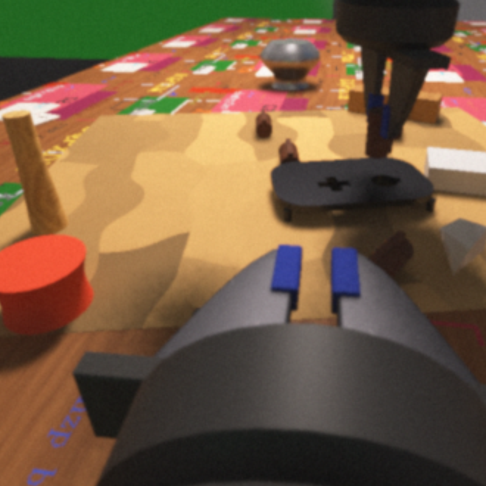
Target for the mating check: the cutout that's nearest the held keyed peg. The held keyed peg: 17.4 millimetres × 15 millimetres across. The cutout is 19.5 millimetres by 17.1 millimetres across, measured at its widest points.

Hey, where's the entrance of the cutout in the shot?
(384, 180)
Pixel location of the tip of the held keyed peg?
(376, 153)
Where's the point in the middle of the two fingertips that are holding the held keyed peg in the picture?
(380, 130)
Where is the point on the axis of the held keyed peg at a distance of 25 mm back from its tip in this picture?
(380, 116)
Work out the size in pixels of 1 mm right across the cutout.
1.6
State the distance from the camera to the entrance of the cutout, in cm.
28.0 cm
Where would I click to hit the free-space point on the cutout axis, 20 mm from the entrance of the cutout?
(388, 151)
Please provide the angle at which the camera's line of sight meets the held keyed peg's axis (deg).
65.9 deg
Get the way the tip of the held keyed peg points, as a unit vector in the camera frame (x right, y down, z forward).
[0.02, 0.86, 0.50]
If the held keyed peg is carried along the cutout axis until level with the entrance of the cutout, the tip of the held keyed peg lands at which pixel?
(374, 173)
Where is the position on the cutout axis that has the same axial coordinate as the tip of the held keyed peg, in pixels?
(387, 160)
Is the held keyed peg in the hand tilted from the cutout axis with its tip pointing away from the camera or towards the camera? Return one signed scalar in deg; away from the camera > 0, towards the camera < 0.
+2.4
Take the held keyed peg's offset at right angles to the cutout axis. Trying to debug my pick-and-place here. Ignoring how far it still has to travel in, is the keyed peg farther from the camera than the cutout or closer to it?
Farther
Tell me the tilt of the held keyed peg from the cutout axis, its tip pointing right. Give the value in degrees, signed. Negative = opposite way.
+0.5
